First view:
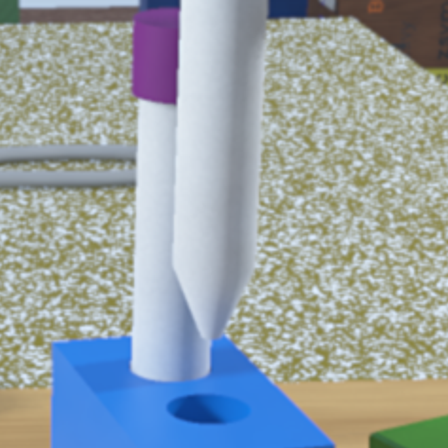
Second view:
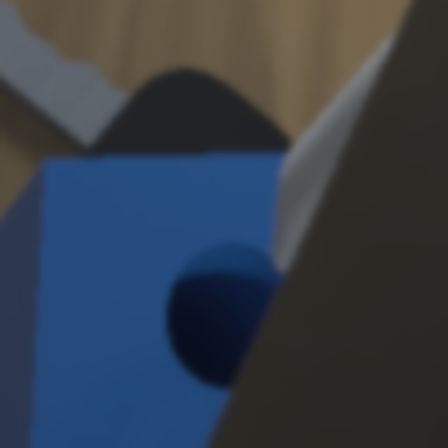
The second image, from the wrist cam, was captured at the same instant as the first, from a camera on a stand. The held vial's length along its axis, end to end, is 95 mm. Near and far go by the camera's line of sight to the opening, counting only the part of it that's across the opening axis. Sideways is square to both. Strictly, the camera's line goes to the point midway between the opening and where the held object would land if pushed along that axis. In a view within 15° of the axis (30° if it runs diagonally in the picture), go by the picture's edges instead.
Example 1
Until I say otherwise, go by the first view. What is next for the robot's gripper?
It's lined up and straight, so push it straight in.
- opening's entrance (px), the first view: [208, 409]
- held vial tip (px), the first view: [211, 336]
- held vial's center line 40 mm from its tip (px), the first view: [222, 58]
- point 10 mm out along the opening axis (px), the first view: [211, 343]
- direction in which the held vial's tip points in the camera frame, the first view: [-0.02, 0.94, 0.33]
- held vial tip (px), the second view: [287, 253]
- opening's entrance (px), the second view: [231, 313]
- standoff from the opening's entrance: 11.0 mm
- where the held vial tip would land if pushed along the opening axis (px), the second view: [231, 313]
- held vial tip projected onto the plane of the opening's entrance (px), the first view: [208, 409]
